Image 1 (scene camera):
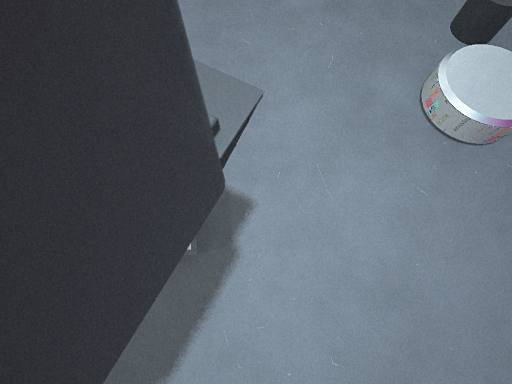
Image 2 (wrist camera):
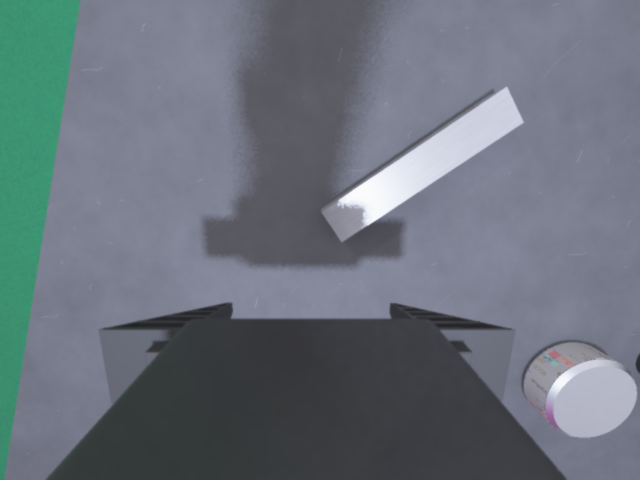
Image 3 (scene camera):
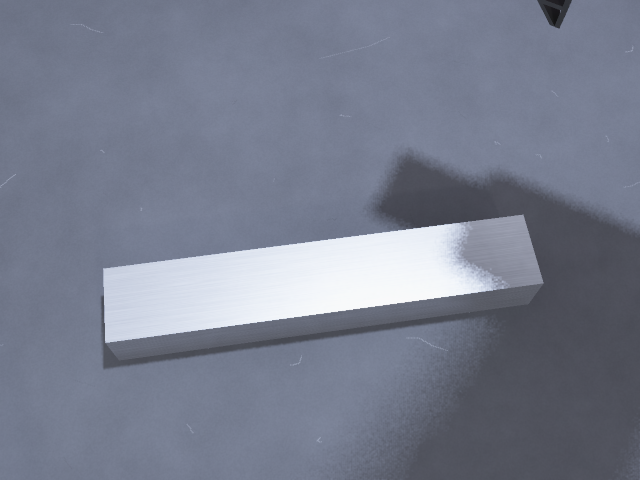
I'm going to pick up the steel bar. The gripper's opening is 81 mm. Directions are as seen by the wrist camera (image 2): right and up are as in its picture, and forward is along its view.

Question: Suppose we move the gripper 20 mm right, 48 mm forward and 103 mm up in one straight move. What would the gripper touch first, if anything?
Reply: Nothing

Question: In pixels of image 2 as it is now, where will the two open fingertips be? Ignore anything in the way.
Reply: [284, 140] and [400, 142]

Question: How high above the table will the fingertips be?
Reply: 42 mm
